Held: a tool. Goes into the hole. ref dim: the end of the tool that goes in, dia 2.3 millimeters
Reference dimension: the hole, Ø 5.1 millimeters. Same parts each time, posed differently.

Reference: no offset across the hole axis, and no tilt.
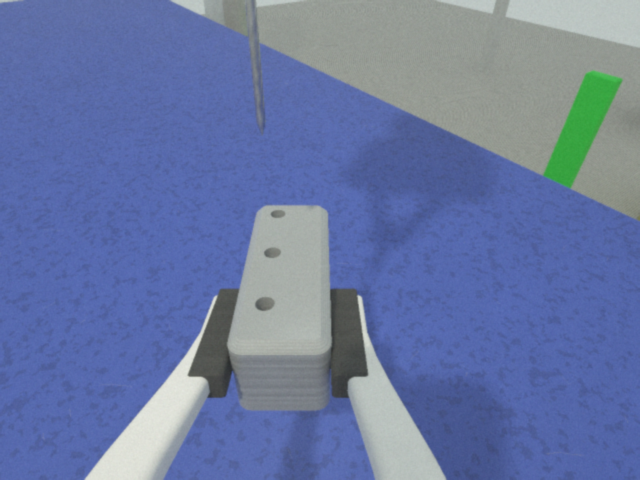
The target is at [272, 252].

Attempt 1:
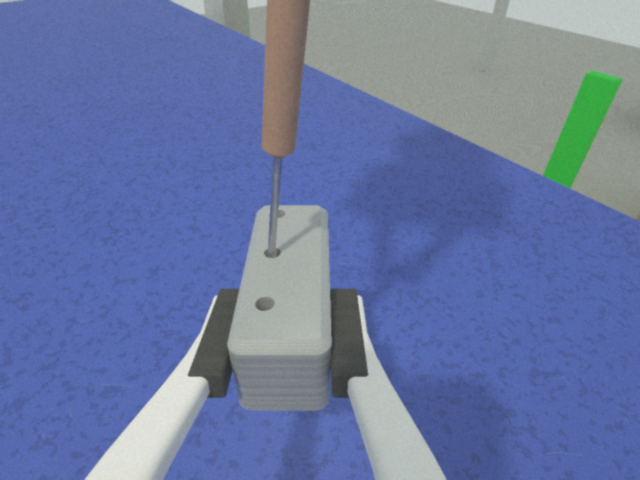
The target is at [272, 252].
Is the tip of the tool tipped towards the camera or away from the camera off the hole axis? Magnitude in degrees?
away, 7.5°
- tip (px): [271, 255]

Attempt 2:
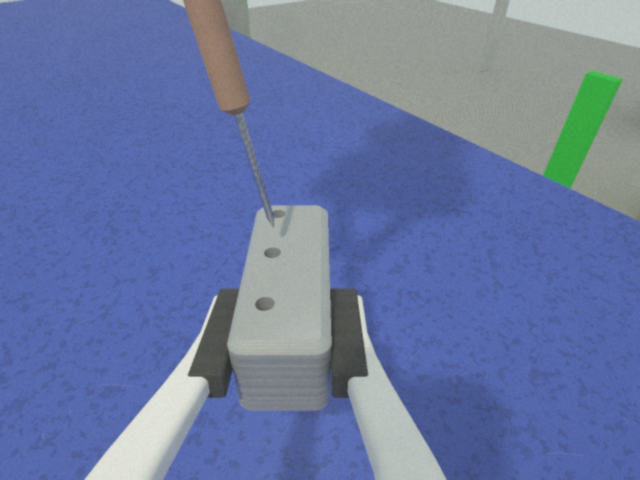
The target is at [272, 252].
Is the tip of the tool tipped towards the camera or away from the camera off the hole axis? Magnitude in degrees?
towards, 4.1°
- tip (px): [273, 227]

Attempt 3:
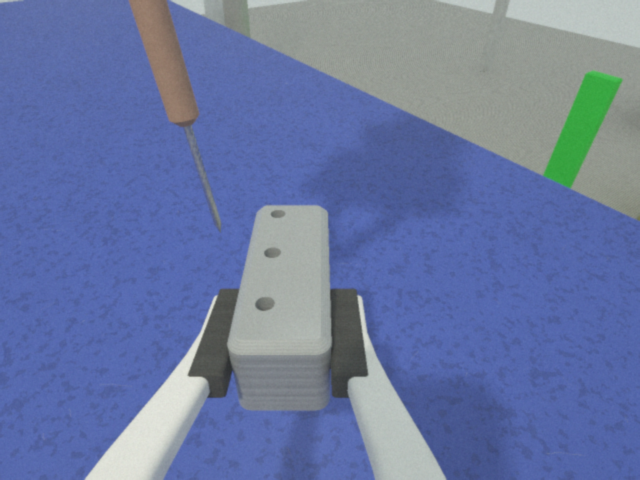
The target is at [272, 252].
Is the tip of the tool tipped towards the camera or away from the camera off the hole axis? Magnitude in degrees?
towards, 2.8°
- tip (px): [220, 232]
